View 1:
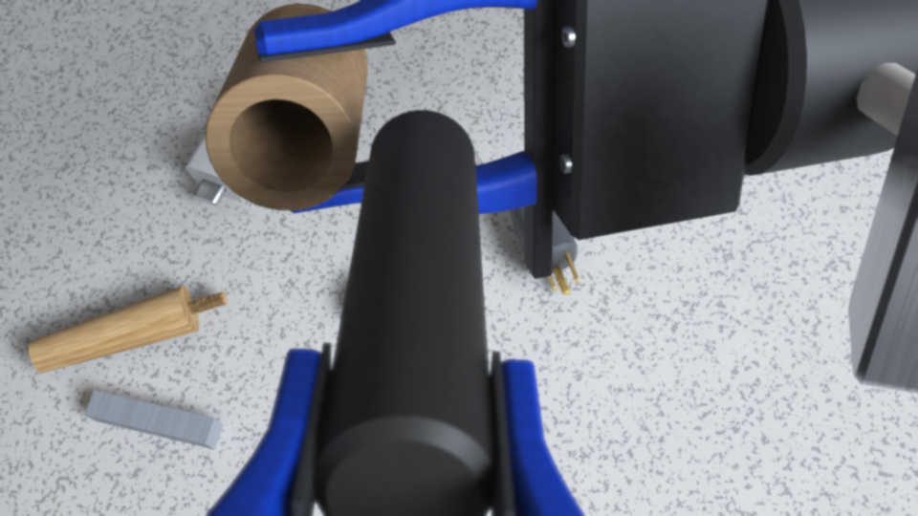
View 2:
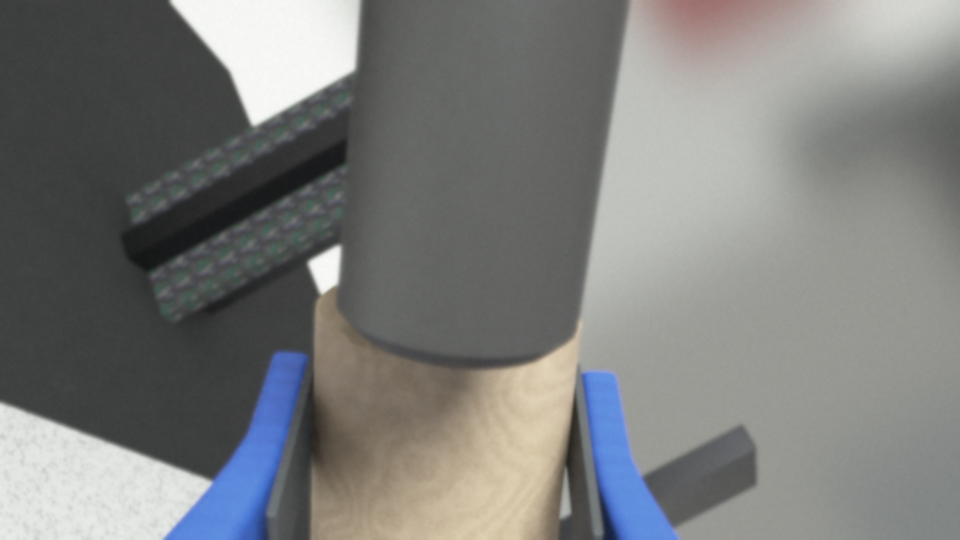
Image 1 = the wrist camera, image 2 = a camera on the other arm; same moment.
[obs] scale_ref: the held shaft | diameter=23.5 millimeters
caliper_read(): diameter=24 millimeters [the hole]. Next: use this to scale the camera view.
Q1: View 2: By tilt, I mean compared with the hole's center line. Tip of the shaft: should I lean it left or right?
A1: Right.
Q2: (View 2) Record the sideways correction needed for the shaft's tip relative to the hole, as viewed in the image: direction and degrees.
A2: Right, 2.8°
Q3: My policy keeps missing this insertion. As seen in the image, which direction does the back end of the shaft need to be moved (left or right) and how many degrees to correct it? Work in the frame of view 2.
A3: Left, 2.8 degrees
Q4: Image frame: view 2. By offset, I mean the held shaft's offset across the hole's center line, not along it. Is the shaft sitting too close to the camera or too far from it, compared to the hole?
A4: Too close
